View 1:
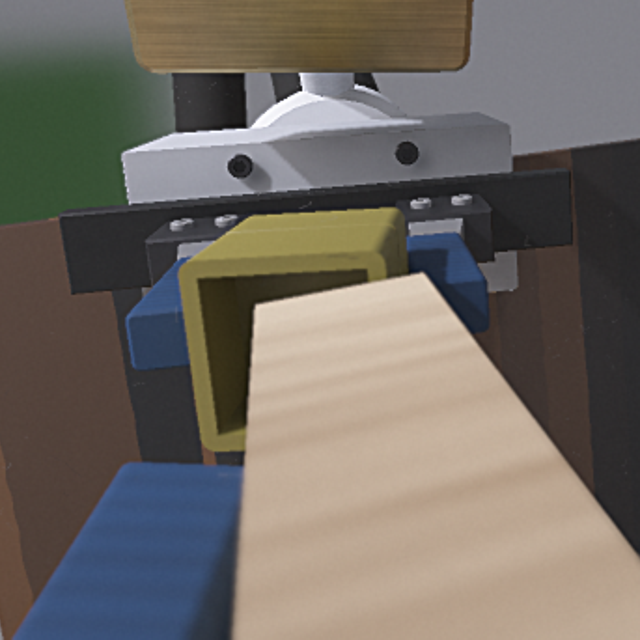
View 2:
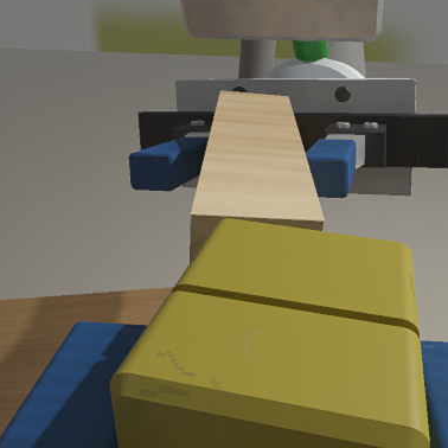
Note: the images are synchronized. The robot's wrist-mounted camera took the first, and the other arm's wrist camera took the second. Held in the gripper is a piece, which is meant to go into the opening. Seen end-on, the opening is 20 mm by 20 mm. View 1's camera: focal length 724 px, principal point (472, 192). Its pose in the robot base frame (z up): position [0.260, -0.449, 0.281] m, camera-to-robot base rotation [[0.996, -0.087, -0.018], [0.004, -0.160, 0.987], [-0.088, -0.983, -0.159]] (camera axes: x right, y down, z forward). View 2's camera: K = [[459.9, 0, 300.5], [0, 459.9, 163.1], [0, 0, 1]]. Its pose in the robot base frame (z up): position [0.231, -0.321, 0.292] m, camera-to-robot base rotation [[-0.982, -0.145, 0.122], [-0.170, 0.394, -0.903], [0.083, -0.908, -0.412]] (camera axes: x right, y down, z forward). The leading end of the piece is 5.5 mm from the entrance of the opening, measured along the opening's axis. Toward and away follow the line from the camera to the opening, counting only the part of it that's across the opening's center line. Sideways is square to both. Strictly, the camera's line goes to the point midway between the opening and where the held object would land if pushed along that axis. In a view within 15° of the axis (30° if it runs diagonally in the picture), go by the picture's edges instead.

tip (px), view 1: (353, 366)
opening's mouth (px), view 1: (290, 353)
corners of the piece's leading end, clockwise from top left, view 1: (255, 305), (423, 273), (442, 421), (283, 460)
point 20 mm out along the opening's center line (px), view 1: (237, 441)
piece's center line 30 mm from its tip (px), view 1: (399, 528)
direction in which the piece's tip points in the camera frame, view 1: [-0.26, -0.16, 0.95]
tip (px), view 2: (254, 272)
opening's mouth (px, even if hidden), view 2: (305, 310)
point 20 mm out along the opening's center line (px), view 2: (324, 232)
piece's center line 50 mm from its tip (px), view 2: (252, 147)
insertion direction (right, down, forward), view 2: [-0.17, 0.37, -0.91]
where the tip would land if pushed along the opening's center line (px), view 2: (243, 297)
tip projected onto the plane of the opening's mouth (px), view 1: (361, 346)

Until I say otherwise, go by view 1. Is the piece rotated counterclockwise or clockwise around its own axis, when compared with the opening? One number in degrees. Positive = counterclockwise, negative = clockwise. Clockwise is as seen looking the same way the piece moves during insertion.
+3

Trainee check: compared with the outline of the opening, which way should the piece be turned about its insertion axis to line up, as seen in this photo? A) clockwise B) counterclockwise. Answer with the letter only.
A

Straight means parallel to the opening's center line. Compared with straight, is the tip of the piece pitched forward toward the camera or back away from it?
The tip is pitched back away from the camera.

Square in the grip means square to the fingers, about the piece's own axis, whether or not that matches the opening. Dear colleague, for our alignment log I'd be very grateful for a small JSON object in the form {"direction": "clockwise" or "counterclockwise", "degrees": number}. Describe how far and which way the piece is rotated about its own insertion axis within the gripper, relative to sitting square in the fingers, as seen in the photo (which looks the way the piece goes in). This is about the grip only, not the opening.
{"direction": "counterclockwise", "degrees": 9}

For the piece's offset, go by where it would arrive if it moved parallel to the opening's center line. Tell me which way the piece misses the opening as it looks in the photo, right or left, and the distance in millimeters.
Right, 7 millimeters

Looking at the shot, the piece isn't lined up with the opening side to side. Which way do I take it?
Left

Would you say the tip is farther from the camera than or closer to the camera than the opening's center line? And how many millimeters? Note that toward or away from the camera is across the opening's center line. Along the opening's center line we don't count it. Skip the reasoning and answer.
closer, 5 mm

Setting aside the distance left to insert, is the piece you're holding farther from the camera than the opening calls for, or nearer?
Nearer
